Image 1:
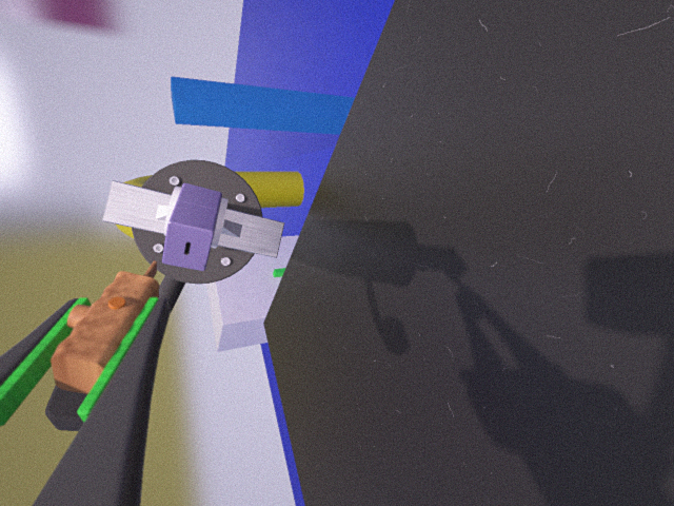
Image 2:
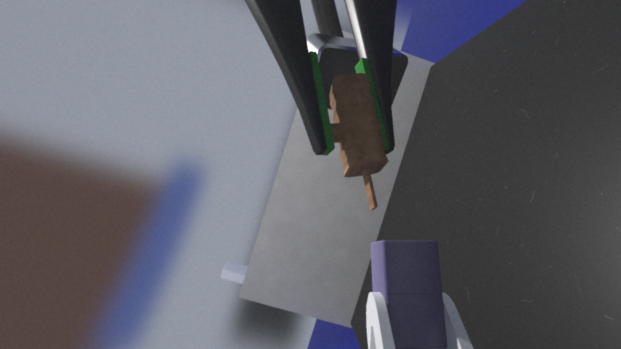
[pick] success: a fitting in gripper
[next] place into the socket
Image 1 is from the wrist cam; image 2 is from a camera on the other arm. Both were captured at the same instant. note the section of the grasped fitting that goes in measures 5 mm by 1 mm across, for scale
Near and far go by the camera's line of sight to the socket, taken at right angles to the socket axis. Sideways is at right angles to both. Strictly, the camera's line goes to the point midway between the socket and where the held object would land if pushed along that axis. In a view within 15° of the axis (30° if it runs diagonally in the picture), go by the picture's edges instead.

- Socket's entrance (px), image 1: (187, 248)
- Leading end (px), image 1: (155, 267)
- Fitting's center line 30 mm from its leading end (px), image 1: (100, 345)
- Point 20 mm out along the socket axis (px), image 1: (174, 294)
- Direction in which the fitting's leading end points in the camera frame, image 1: [0.00, -0.56, 0.83]
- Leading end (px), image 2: (373, 208)
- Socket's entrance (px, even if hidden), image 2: (400, 241)
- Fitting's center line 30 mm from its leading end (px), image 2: (352, 109)
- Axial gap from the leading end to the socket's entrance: 9 mm
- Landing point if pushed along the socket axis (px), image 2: (375, 241)
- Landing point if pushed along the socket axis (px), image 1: (162, 248)

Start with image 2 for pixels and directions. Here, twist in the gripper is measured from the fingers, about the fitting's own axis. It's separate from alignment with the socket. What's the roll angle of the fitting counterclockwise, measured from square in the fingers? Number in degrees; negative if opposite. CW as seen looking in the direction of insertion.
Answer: -18

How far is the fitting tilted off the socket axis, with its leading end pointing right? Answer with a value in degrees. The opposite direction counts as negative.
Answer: 9

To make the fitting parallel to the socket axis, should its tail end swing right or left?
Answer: Right

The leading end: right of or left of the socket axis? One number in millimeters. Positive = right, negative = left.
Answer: -7

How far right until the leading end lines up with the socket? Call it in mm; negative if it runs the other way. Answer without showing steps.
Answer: 7

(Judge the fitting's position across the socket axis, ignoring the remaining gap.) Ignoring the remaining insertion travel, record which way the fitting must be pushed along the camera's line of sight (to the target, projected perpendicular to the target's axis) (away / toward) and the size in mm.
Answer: Away, 4 mm

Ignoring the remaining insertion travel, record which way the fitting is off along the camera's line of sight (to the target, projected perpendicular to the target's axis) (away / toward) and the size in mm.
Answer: Toward, 4 mm
